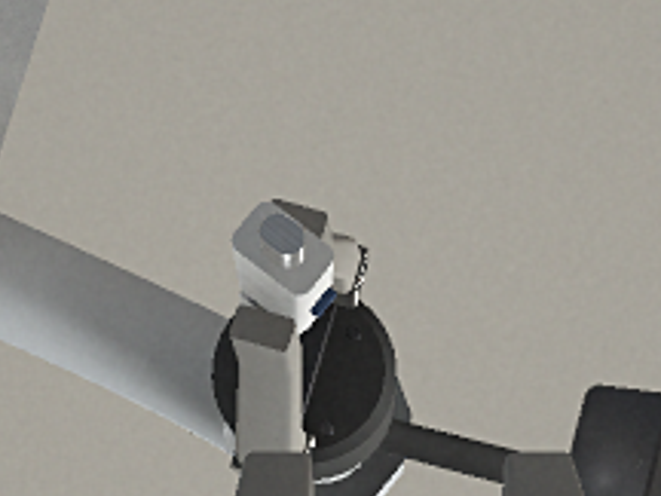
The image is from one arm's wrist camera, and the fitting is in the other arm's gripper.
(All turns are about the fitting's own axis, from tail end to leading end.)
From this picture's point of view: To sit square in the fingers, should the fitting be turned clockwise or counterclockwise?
counterclockwise
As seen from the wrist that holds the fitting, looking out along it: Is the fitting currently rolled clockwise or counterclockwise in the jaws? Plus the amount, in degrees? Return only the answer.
counterclockwise, 22 degrees
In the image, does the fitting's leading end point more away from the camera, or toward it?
toward
